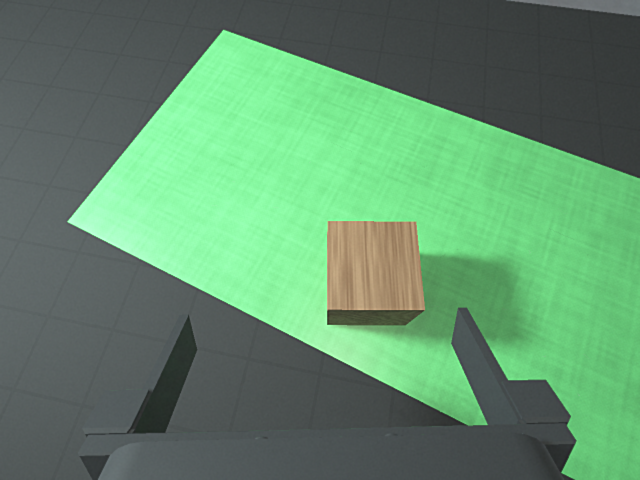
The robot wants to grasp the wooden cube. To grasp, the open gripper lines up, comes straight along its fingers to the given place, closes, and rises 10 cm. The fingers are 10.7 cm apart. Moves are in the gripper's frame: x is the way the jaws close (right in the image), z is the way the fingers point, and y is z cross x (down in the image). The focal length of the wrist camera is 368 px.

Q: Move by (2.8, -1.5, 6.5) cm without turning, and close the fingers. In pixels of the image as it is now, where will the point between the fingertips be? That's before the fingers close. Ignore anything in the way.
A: (372, 225)

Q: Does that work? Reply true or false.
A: true

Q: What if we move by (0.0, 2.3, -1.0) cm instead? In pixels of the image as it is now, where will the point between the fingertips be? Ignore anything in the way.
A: (325, 387)
